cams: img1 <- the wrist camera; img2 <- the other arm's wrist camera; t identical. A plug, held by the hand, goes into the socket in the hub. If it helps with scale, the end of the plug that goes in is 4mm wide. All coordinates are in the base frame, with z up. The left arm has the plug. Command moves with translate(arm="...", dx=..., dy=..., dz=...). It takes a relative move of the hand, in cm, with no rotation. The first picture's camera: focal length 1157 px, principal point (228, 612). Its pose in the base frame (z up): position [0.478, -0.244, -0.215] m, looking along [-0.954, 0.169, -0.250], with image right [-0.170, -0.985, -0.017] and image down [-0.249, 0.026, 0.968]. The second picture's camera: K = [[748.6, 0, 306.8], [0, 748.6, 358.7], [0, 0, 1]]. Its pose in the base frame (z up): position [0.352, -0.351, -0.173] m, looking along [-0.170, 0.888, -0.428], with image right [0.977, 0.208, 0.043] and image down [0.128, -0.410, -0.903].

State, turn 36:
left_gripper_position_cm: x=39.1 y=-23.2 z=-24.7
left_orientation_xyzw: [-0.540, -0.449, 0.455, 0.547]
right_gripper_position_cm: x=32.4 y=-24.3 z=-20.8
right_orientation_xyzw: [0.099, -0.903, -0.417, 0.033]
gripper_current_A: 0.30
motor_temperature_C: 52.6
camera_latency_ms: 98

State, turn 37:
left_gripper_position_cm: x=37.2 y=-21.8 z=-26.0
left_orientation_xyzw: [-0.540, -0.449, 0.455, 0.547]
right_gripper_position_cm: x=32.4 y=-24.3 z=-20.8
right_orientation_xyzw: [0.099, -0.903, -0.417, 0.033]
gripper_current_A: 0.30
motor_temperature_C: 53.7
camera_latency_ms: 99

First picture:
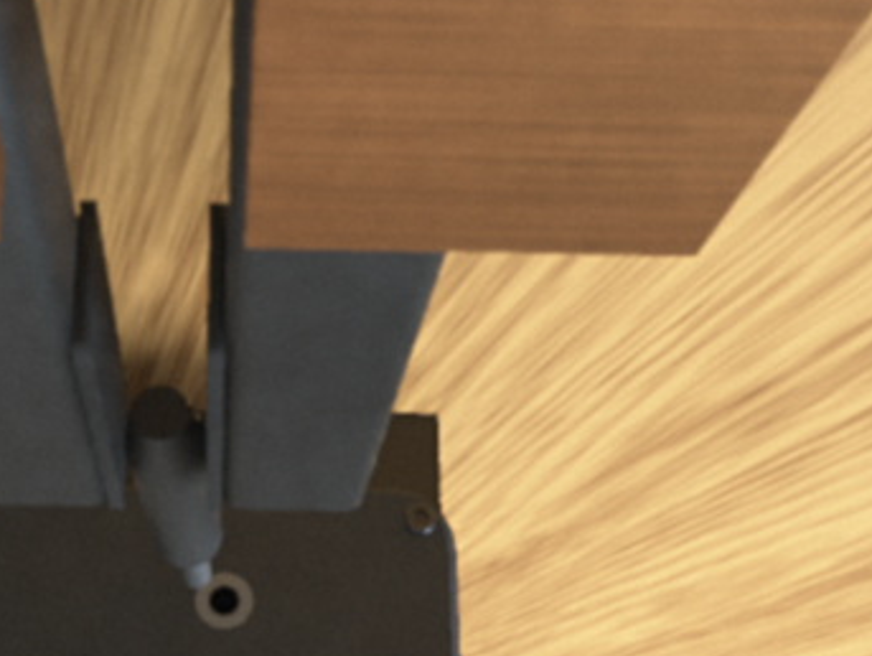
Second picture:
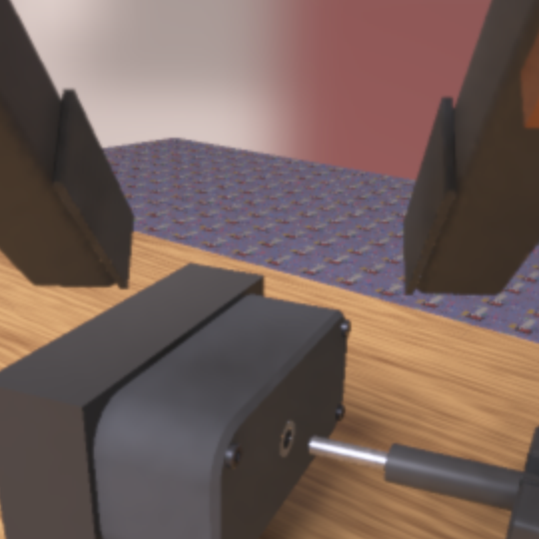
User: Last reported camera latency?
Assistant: 99 ms
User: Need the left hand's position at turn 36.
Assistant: x=39.1 y=-23.2 z=-24.7
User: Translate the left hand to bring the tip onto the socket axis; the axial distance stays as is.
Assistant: translate(arm="left", dx=-0.1, dy=-0.4, dz=0.2)
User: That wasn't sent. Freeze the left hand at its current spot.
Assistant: translate(arm="left", dx=0.0, dy=0.0, dz=0.0)
